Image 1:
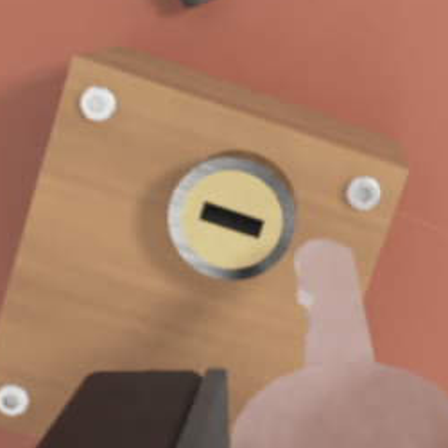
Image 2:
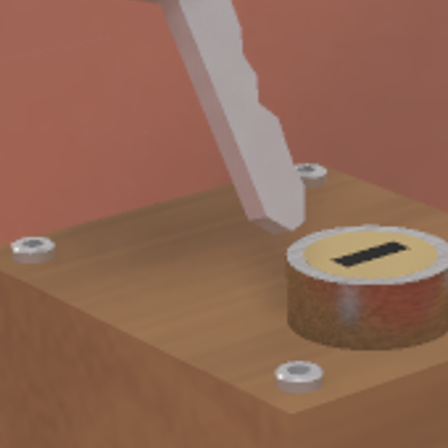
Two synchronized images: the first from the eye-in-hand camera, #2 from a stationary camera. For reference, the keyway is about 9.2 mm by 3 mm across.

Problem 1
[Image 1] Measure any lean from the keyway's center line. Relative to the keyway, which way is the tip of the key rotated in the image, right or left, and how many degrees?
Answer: Left, 6.6 degrees

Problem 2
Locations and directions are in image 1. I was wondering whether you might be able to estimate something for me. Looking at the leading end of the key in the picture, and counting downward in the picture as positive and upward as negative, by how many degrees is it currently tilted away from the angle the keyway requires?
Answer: -20.5°

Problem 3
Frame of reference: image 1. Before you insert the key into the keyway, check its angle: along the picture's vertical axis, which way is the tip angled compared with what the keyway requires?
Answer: Up

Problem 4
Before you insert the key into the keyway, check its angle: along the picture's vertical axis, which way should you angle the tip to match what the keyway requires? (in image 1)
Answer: Down

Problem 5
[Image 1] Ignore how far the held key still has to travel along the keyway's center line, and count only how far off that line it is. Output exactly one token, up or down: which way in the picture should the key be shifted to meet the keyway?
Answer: up

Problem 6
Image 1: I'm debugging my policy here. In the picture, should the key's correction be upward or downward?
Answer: Upward

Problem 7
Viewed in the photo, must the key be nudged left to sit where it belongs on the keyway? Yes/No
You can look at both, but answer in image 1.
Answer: Yes

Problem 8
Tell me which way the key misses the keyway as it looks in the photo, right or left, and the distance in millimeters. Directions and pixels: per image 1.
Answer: Right, 13 millimeters

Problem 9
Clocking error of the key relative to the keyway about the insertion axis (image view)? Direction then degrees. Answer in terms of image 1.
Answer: CCW 19.6 deg

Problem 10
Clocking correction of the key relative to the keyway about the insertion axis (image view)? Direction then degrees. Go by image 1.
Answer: CW 19.6 deg
